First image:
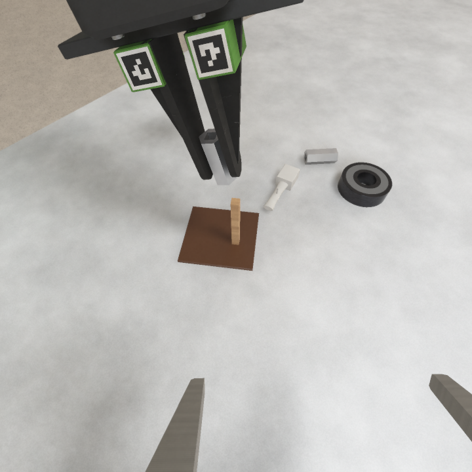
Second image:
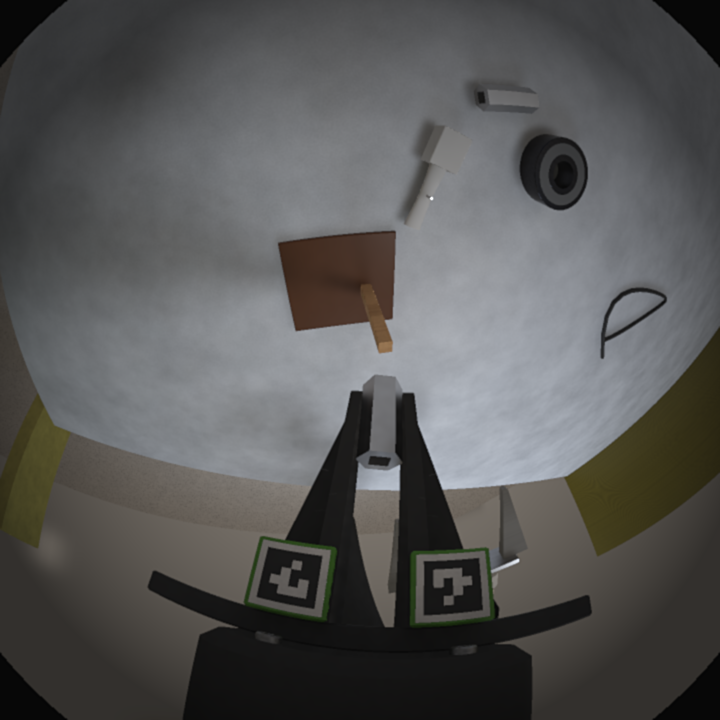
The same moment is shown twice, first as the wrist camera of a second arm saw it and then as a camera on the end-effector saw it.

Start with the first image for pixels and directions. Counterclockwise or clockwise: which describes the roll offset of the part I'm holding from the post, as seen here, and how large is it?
Clockwise, 7°.
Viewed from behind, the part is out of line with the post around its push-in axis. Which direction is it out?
Clockwise
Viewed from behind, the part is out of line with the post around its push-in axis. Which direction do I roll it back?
Counterclockwise
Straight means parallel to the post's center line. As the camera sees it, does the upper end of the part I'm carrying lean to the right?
No
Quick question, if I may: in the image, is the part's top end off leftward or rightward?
It is off 13° leftward.
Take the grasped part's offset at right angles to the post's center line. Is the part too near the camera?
No
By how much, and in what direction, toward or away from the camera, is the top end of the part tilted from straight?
3° away from the camera
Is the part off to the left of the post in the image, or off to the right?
It's off to the left.
